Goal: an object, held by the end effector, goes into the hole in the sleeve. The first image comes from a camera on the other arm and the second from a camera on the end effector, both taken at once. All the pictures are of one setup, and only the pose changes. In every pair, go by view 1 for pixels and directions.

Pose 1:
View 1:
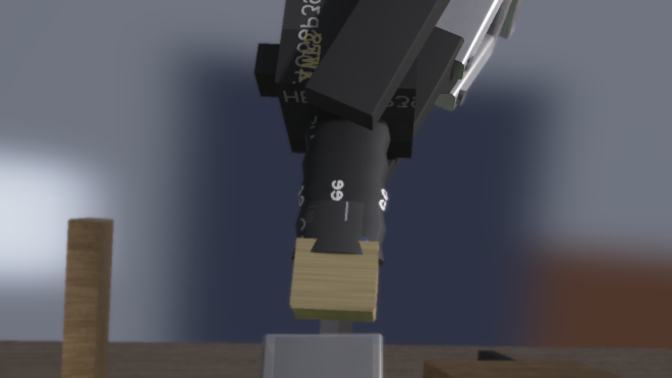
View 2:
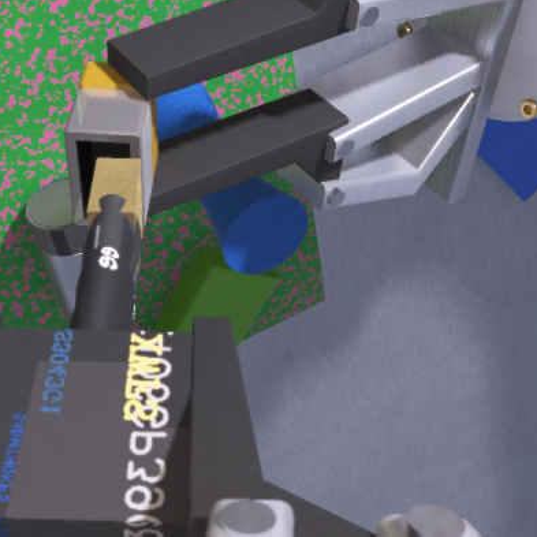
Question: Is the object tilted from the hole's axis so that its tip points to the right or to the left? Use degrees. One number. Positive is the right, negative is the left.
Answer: -3
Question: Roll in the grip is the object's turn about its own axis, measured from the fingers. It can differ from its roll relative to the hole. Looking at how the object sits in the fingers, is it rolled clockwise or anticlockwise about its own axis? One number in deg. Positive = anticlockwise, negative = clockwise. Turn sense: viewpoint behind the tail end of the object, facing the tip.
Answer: 0
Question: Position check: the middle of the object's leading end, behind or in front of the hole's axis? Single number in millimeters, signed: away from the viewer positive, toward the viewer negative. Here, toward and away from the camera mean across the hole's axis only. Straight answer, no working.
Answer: -3.7
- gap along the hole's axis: 4.9 mm

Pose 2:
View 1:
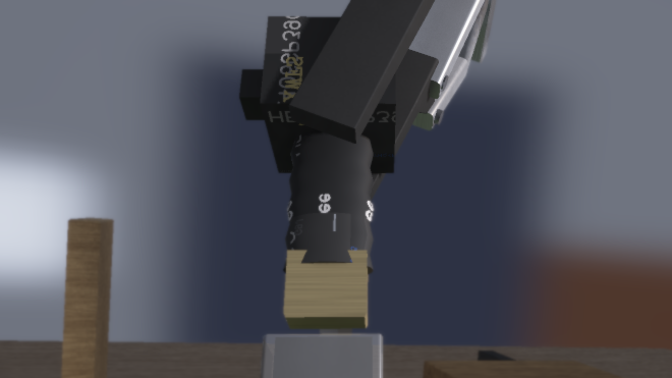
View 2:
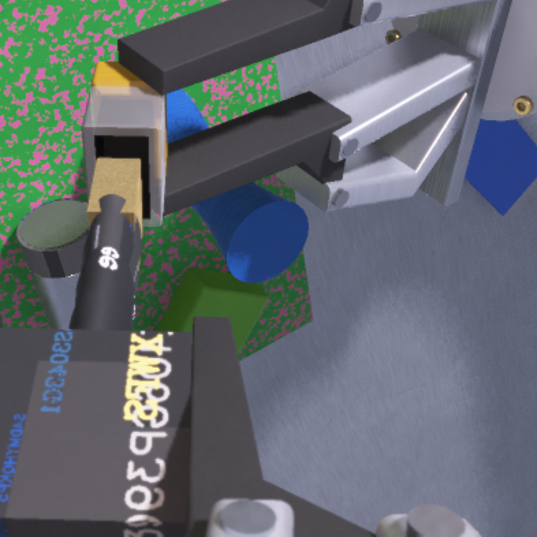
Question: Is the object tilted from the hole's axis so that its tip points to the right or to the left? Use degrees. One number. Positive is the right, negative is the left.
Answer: 0
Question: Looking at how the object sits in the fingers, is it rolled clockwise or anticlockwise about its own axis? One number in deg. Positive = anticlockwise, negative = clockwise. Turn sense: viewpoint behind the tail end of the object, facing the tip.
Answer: 0
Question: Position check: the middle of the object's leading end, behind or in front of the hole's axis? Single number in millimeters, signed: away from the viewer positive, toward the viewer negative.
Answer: 0.0
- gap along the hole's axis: 4.6 mm

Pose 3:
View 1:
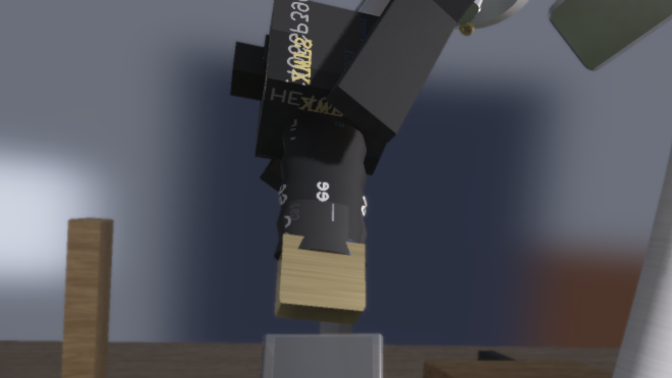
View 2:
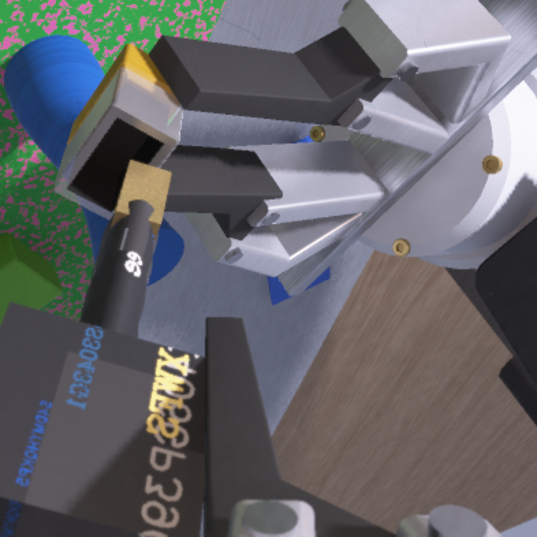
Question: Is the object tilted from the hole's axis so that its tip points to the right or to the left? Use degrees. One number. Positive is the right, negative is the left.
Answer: 0
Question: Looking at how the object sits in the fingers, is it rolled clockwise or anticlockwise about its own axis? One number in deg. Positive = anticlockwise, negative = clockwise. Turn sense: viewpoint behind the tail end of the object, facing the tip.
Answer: -16
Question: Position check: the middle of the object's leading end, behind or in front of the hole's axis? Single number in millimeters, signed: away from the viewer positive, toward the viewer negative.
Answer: -6.1
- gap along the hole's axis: 4.2 mm

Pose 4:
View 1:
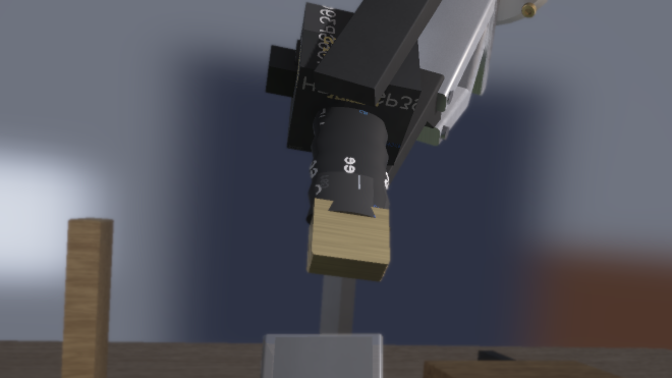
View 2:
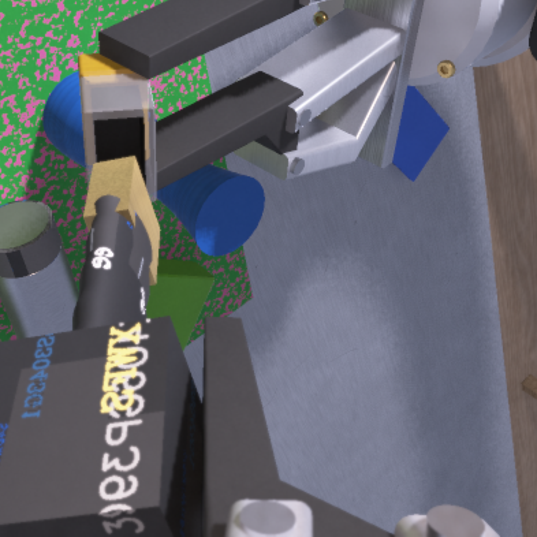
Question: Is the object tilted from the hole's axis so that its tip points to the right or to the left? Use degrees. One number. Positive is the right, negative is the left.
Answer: 0
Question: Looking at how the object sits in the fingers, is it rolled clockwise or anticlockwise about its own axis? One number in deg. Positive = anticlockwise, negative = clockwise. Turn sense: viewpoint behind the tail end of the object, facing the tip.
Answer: 14
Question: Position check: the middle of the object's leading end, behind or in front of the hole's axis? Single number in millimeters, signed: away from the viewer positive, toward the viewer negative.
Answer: -0.4
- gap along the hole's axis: 16.8 mm

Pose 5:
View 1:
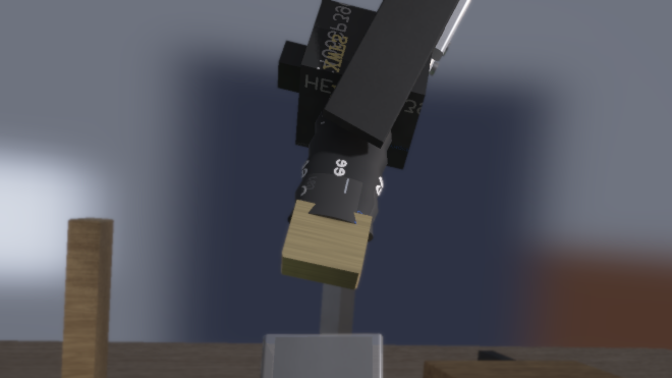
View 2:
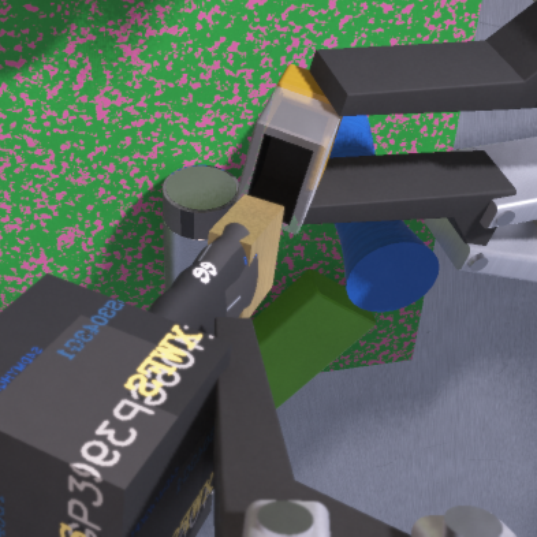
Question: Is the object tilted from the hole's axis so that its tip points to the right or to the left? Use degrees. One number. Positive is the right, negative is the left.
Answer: -9
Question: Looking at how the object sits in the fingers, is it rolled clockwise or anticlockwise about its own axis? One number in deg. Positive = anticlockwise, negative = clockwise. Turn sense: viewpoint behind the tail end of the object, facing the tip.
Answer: -4
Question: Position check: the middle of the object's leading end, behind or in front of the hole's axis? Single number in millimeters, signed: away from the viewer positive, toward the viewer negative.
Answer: -1.4
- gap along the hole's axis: 14.9 mm
